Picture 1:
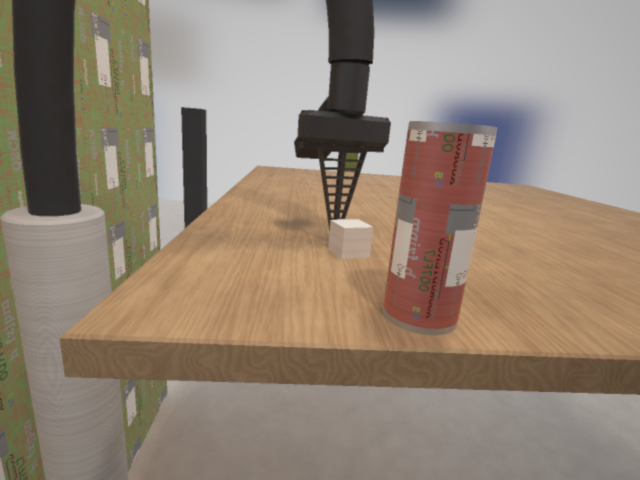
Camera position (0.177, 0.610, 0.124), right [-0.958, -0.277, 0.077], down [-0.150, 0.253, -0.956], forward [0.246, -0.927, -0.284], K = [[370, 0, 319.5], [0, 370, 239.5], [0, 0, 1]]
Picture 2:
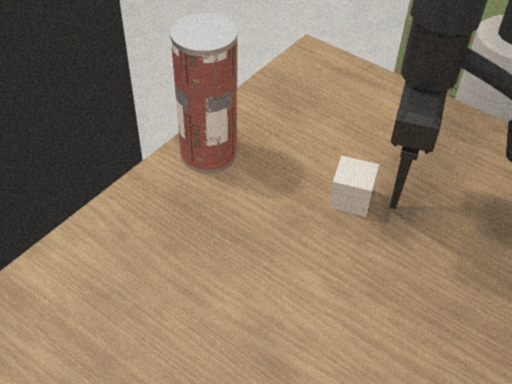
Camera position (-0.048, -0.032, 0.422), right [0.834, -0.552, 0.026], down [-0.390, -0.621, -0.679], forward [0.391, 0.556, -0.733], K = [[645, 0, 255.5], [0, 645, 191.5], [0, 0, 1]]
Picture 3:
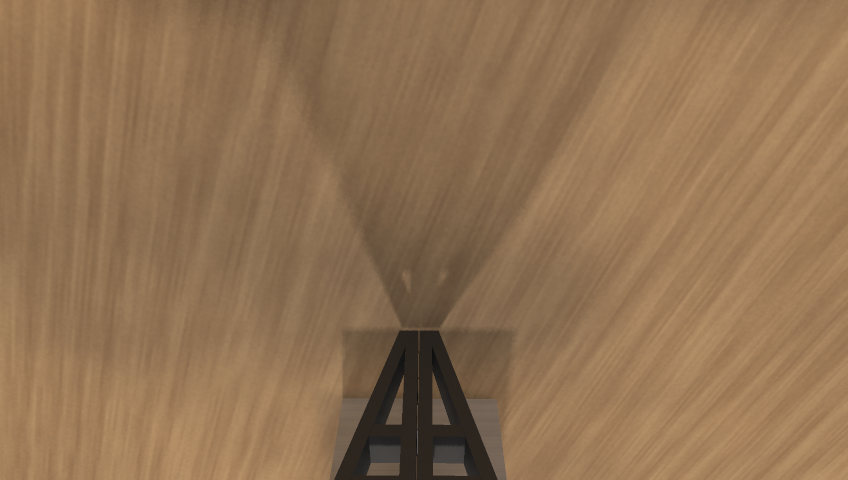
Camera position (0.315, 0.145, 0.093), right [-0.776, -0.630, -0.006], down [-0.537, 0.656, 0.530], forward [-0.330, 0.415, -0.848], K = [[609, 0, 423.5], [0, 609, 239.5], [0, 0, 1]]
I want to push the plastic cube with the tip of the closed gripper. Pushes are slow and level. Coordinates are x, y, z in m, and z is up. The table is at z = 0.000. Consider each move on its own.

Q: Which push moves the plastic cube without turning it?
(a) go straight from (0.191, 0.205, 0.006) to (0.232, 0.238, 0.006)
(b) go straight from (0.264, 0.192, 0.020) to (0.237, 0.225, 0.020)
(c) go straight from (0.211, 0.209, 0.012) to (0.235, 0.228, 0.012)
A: (c)

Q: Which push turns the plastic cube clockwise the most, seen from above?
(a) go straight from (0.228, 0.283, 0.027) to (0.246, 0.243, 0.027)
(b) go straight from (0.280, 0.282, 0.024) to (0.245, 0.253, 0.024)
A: (a)

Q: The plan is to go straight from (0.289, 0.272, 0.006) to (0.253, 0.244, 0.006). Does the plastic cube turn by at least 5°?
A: No

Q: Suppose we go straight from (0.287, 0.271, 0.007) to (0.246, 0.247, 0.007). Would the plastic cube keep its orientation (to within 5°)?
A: No.

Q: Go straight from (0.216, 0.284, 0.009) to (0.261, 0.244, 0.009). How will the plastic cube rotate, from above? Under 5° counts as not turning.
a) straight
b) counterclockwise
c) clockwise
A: c

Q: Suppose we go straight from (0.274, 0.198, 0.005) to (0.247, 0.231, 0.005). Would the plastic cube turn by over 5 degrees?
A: No

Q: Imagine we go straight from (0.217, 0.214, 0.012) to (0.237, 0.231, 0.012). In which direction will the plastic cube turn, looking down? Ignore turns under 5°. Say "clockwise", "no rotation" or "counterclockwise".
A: no rotation
